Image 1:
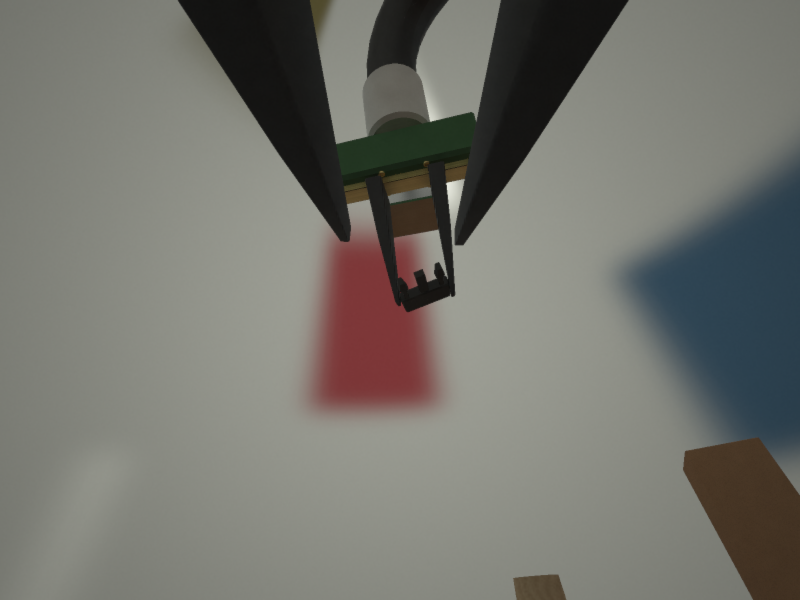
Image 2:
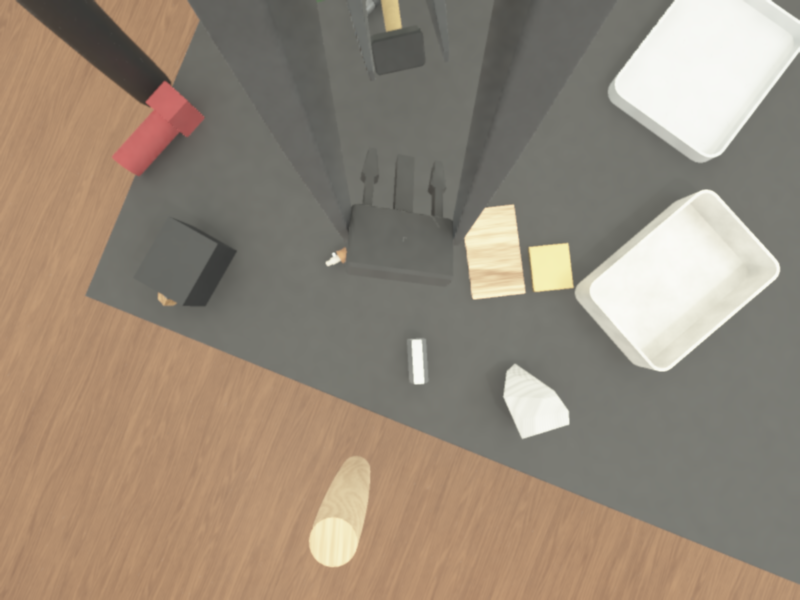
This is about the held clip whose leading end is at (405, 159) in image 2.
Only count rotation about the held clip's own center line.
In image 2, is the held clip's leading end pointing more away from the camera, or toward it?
away
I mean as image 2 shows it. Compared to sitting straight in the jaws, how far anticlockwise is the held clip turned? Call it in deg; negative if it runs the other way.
-12
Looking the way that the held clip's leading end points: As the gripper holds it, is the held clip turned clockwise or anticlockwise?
clockwise
